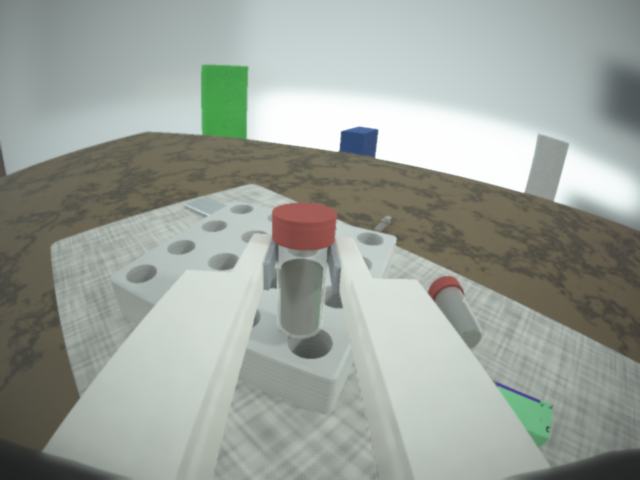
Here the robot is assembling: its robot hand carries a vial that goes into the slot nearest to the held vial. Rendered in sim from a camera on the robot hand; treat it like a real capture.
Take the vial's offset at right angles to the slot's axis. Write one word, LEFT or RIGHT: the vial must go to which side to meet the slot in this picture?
RIGHT
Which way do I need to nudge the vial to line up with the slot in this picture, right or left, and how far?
Right, 5 mm
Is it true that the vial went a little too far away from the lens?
Yes
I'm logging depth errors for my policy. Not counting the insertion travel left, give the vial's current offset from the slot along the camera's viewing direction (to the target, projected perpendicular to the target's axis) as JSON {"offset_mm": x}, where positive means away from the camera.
{"offset_mm": 3}
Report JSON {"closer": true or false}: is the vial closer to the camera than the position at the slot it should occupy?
{"closer": false}
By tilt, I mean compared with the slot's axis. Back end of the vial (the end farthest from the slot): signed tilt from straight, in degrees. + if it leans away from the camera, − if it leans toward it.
5°
